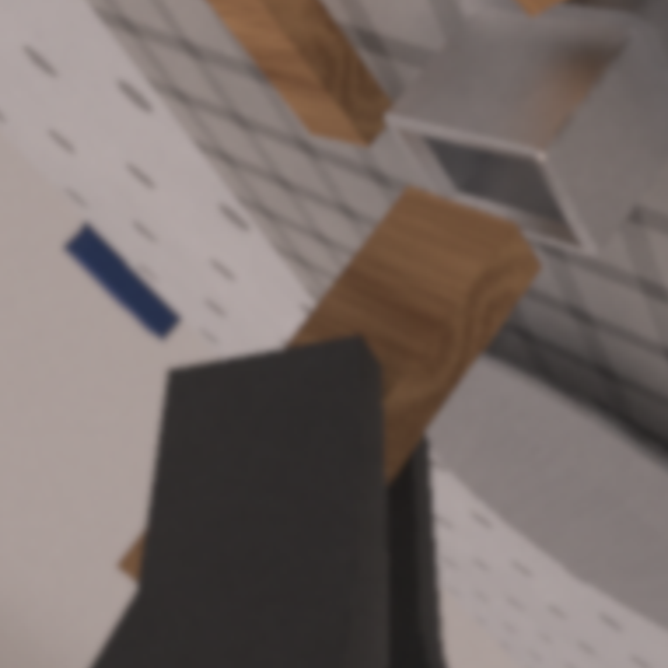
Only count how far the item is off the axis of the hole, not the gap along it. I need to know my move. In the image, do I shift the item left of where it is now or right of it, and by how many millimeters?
Left of it, 1.4 mm
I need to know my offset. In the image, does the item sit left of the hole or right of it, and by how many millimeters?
Right of it, 1.4 mm
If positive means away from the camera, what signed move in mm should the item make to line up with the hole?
+1.7 mm
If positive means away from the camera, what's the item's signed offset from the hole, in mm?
-1.7 mm
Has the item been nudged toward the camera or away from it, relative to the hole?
Toward it
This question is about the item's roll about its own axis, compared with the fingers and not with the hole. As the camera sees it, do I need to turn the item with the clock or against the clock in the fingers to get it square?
with
